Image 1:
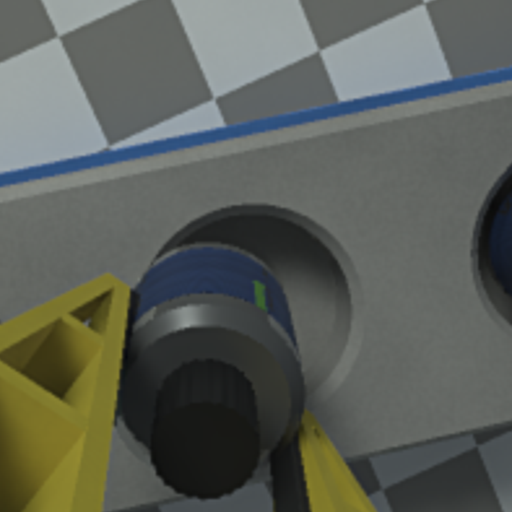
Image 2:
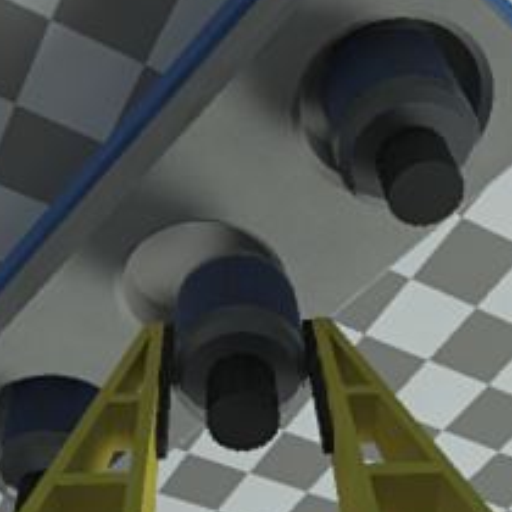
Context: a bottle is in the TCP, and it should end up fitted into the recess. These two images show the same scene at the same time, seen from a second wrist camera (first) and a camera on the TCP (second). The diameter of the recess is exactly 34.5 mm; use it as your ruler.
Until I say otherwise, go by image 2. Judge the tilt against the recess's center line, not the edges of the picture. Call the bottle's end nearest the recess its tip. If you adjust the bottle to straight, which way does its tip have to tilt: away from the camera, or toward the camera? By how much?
Toward the camera, 10 degrees
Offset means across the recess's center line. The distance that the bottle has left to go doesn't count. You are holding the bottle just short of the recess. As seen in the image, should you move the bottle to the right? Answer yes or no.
No
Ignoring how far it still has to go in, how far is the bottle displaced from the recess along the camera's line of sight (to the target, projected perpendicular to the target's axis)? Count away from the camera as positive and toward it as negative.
-2.8 mm
